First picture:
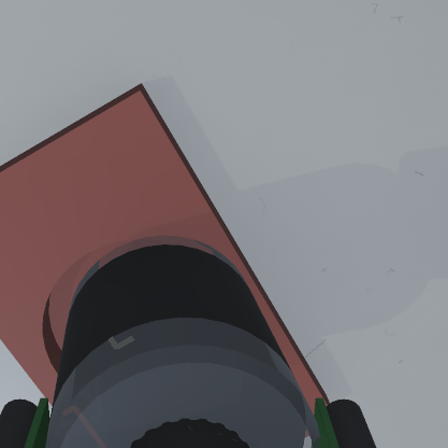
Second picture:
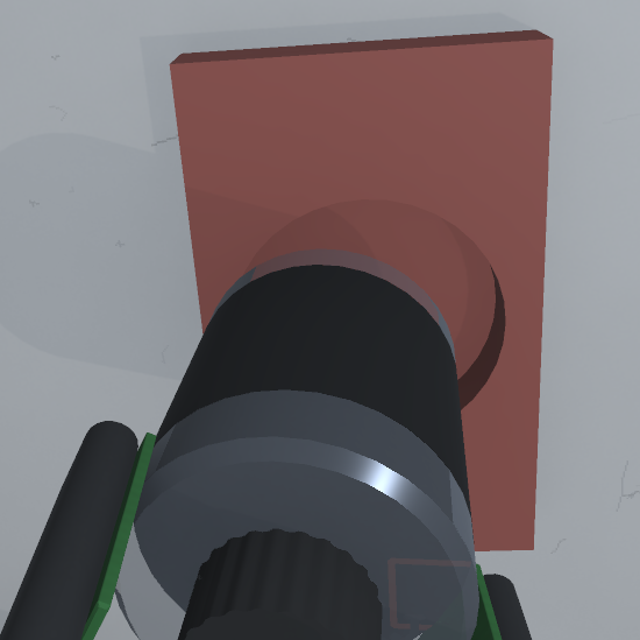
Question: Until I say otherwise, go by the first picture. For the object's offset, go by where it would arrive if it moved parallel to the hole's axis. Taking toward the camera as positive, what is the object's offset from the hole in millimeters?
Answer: 6.8 mm
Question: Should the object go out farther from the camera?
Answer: Yes
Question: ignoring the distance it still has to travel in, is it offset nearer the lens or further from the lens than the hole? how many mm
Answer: nearer the lens, 6.8 mm
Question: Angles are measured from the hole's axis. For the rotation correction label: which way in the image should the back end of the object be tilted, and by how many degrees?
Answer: Left, 4°
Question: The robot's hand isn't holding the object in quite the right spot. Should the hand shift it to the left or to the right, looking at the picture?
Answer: It should shift it to the left.
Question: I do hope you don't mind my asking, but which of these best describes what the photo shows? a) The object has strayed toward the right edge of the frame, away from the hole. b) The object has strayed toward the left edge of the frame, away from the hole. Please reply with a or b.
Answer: a
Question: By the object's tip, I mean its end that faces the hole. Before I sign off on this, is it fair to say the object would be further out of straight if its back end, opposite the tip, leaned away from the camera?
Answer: No
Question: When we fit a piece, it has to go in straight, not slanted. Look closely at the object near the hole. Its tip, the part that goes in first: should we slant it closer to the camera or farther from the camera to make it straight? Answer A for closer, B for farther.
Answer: A
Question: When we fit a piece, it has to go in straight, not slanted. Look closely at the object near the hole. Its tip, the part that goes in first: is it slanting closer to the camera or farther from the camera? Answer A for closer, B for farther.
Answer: B
